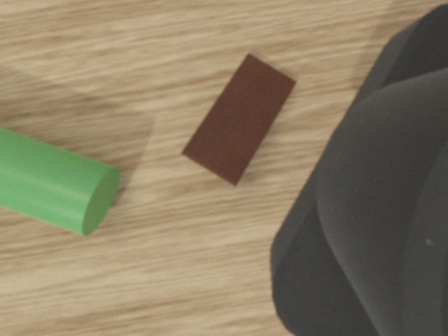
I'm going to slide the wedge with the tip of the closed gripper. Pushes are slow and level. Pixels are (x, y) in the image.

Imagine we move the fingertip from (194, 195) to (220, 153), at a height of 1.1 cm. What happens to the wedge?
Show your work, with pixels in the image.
In the image, it goes mostly up.
The center of mass is at (234, 129).
The push's line passes through the center of mass.
Pushing up, through the center of mass, slides it with almost no turn.
Answer: It slides along with almost no turn.
